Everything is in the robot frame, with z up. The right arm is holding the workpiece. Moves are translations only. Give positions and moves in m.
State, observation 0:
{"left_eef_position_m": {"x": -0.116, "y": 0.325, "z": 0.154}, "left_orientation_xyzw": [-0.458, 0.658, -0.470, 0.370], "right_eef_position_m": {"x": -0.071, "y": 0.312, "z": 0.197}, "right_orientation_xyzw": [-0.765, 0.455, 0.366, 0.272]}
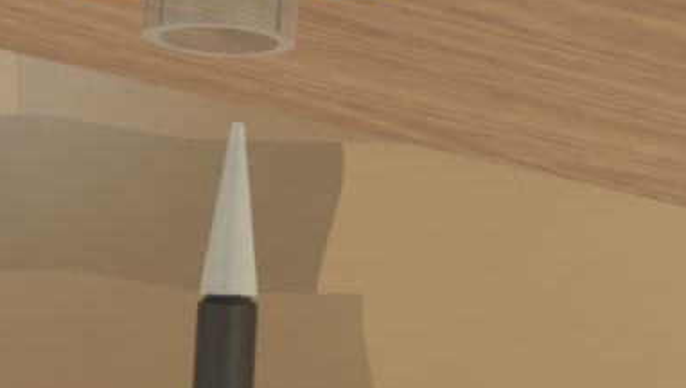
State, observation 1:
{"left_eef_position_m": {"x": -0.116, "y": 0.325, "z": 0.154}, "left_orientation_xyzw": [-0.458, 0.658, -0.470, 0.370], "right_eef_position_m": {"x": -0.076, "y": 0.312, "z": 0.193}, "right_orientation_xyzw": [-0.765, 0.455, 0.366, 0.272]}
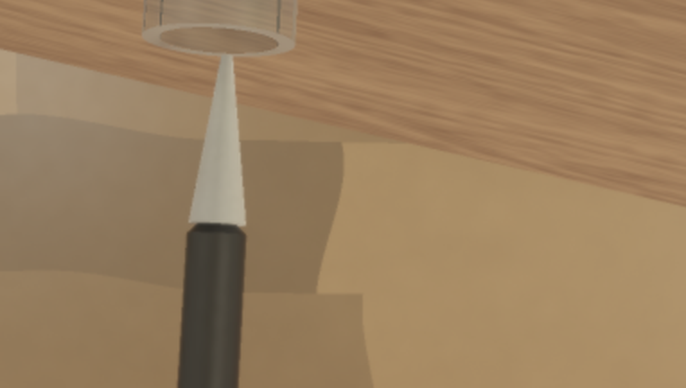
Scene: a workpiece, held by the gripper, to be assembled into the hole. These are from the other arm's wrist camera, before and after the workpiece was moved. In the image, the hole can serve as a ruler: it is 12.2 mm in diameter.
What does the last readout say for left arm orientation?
[-0.458, 0.658, -0.470, 0.370]
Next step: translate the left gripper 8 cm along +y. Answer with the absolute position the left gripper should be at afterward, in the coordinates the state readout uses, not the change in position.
{"x": -0.116, "y": 0.405, "z": 0.154}
